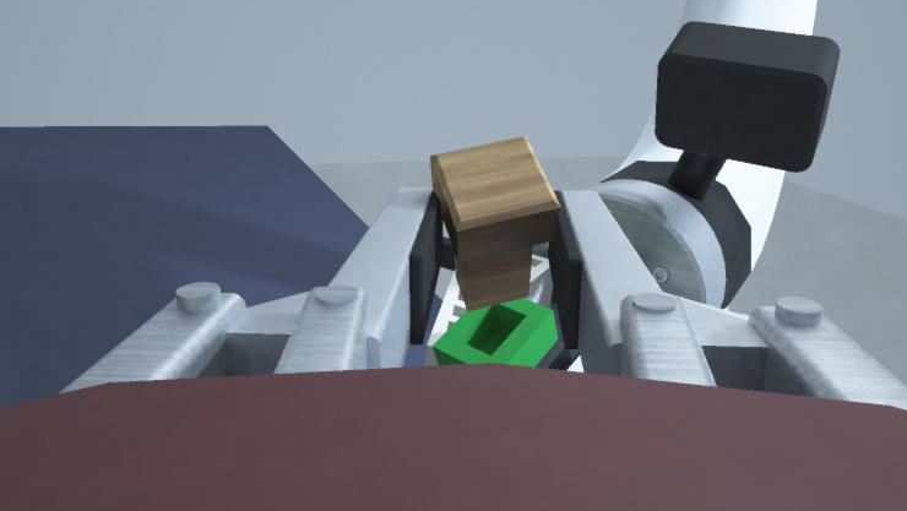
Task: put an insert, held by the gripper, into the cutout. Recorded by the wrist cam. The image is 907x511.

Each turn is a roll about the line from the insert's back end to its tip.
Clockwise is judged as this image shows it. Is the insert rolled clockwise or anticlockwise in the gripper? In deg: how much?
18 deg anticlockwise
